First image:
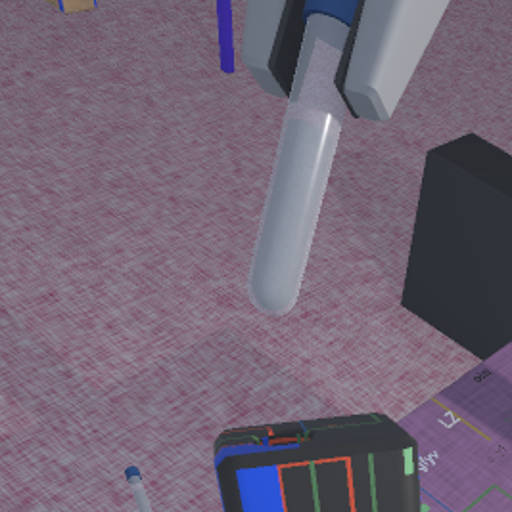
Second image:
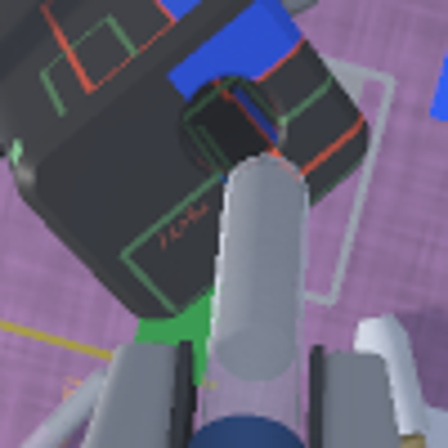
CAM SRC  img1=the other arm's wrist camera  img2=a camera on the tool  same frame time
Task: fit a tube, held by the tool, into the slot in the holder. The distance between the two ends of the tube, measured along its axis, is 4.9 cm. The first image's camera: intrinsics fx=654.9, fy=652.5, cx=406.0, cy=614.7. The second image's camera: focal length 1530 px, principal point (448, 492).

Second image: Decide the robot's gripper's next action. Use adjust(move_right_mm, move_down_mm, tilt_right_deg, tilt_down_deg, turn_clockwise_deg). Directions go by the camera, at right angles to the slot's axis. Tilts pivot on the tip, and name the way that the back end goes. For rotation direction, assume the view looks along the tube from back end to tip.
adjust(1.0, 1.5, 17, -16, 0)
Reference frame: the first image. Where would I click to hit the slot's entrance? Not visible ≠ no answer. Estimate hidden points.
(282, 437)
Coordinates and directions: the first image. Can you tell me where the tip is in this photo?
(266, 314)
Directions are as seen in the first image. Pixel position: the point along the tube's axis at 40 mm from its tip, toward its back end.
(334, 34)
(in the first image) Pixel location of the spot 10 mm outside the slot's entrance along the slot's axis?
(274, 380)
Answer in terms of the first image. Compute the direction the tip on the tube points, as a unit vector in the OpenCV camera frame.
[-0.32, 0.90, 0.30]
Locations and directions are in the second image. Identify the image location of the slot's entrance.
(233, 127)
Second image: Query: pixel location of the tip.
(268, 173)
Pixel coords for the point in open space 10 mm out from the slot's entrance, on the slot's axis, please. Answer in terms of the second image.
(254, 154)
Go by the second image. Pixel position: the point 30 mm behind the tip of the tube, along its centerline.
(253, 374)
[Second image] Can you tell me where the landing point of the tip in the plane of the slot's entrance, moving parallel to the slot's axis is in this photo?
(223, 115)
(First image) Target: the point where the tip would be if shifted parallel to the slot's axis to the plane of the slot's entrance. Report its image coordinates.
(284, 439)
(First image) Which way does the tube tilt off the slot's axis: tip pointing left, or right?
Left
